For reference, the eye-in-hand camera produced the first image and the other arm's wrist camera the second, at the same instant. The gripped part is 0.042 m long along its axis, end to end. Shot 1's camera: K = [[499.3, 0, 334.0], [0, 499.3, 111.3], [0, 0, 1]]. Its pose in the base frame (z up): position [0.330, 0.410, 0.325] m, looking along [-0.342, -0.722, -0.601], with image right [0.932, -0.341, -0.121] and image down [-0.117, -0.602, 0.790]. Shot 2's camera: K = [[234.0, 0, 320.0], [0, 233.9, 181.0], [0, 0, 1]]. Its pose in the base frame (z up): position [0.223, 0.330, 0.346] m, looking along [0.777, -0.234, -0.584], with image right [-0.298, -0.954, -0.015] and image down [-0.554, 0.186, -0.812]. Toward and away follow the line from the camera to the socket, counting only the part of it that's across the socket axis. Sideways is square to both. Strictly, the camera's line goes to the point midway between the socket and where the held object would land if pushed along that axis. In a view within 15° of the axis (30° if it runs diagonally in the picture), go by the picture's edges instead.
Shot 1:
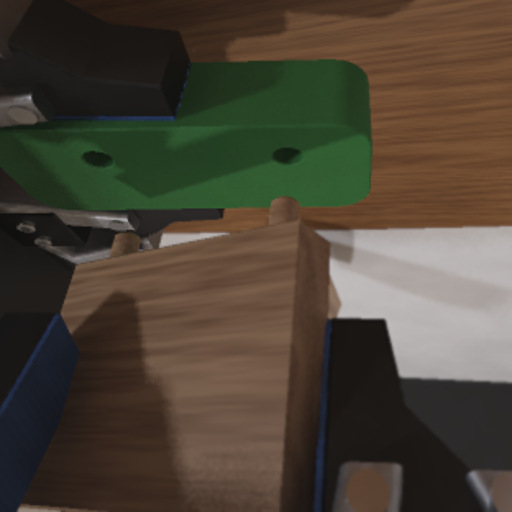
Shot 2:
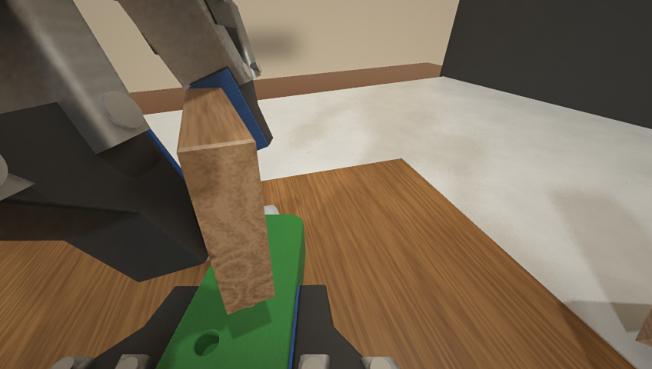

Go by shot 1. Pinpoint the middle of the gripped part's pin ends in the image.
[201, 219]
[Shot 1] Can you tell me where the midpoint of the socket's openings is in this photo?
[192, 158]
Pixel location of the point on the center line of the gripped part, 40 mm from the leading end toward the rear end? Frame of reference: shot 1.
[148, 497]
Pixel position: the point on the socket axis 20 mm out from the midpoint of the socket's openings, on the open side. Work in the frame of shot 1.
[171, 260]
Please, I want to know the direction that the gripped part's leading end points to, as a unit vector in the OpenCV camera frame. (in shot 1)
[0.02, -0.81, 0.58]
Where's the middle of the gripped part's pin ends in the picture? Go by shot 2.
[239, 247]
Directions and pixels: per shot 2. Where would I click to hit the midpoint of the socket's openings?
[232, 279]
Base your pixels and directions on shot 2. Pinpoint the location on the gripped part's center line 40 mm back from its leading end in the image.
[210, 114]
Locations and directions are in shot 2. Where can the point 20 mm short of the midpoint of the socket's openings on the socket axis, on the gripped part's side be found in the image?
[216, 230]
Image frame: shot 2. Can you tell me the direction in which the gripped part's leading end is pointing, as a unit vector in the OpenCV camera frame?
[-0.02, 0.86, 0.50]
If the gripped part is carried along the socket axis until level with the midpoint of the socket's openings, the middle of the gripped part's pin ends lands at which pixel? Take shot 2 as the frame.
[245, 272]
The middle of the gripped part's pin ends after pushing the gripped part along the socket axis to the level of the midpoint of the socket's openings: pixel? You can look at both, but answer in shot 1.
[210, 168]
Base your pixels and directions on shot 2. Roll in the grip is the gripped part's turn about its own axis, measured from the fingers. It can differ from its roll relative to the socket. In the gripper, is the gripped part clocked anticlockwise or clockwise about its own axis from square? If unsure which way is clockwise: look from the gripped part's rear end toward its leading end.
anticlockwise
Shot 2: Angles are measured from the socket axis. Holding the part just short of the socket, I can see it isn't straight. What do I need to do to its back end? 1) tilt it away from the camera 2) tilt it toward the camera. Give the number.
1
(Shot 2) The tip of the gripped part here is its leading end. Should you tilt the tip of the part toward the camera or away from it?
toward
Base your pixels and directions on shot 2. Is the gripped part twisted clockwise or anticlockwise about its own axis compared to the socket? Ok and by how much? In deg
anticlockwise, 25.9 deg
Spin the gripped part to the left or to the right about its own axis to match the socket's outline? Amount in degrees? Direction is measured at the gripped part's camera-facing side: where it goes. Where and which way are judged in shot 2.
left, 25.9 deg
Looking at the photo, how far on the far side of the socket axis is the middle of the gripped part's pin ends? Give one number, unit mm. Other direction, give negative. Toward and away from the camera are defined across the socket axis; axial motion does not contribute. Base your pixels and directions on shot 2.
0.6
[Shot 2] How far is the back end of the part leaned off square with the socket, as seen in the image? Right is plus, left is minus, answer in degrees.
1.7°
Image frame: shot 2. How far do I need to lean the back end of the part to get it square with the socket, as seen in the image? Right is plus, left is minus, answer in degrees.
-1.7°
